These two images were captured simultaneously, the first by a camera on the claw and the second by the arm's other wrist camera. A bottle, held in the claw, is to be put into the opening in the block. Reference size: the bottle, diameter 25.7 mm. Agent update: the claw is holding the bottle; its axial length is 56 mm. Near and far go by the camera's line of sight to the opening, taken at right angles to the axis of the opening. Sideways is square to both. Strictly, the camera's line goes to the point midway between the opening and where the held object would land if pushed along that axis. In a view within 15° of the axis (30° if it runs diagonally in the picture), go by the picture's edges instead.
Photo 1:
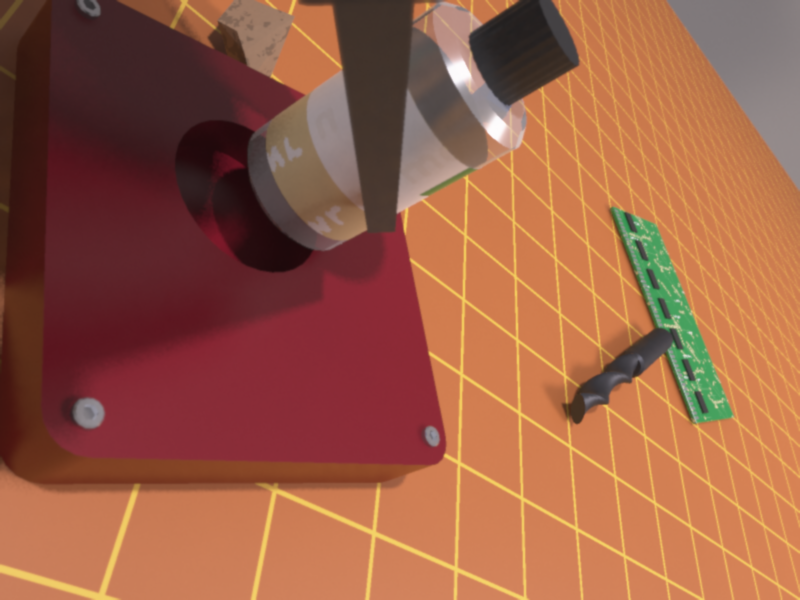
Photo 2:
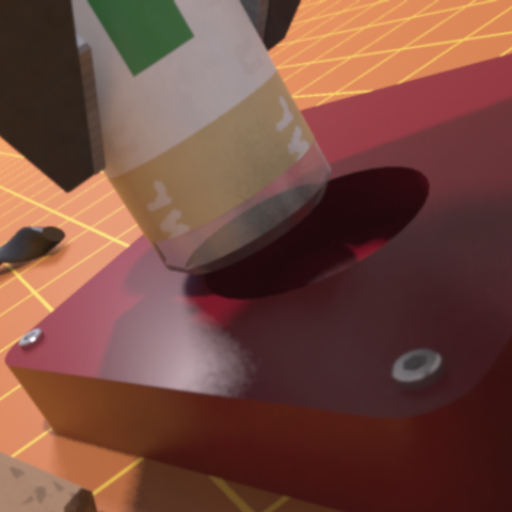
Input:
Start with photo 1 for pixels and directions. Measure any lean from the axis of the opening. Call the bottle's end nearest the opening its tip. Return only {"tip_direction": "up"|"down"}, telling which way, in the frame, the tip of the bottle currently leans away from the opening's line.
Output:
{"tip_direction": "up"}

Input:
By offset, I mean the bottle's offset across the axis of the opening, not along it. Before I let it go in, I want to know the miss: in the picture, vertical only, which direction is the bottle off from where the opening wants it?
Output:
Down

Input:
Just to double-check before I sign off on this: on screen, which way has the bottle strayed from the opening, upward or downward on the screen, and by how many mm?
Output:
Downward, 4.1 mm

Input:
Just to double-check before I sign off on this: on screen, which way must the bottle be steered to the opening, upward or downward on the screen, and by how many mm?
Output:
Upward, 4.1 mm

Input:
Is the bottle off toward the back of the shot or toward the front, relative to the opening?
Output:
Toward the back

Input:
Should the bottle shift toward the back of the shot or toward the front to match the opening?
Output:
Toward the front

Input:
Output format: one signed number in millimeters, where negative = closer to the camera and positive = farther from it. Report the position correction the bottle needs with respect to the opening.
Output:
-7.0

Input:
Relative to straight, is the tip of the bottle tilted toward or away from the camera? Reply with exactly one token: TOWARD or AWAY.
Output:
TOWARD

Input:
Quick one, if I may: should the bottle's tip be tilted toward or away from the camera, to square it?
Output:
Away

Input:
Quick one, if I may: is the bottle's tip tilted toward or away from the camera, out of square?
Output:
Toward
